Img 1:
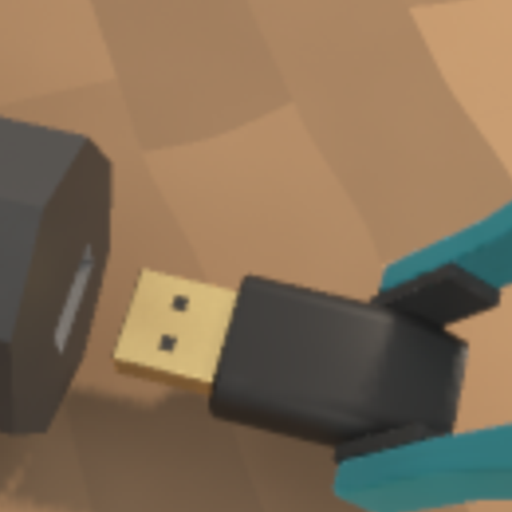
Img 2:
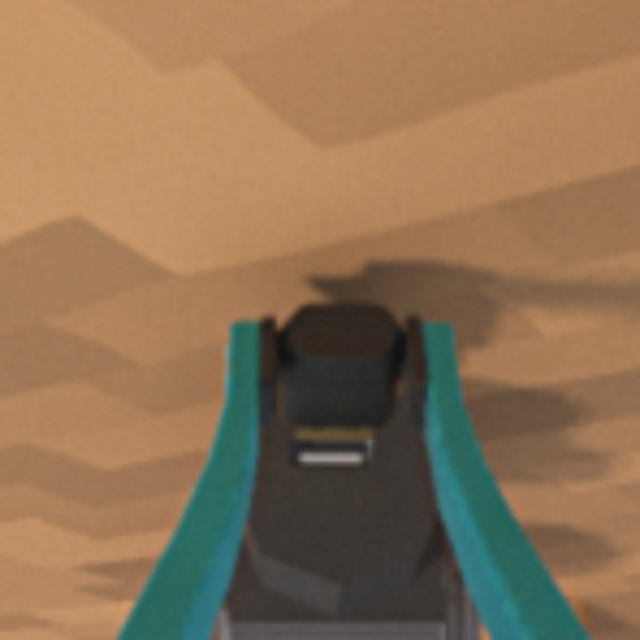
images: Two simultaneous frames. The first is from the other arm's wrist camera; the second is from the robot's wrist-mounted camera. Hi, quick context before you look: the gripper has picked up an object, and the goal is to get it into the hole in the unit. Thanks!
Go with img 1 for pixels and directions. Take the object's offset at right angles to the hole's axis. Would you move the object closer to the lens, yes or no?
Yes
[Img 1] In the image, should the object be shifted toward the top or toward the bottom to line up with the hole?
Toward the top
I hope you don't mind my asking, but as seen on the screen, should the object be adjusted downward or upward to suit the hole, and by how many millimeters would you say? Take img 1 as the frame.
Upward, 1.1 mm
